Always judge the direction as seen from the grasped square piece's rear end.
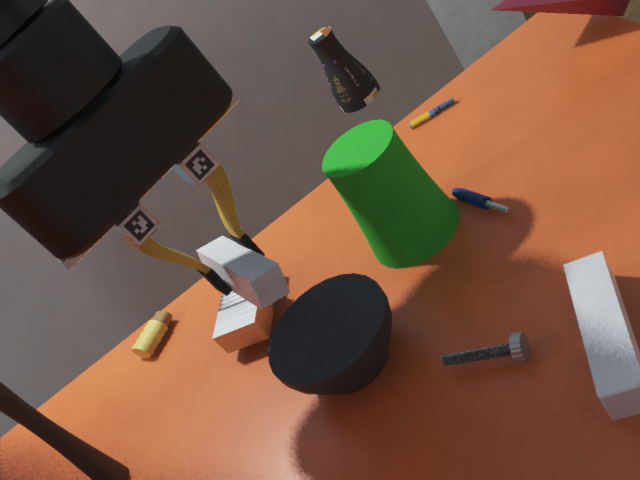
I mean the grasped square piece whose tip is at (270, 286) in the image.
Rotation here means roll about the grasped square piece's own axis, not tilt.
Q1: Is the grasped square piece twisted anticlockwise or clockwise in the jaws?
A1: Anticlockwise
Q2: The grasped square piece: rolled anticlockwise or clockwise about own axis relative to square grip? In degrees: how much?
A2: 18° anticlockwise
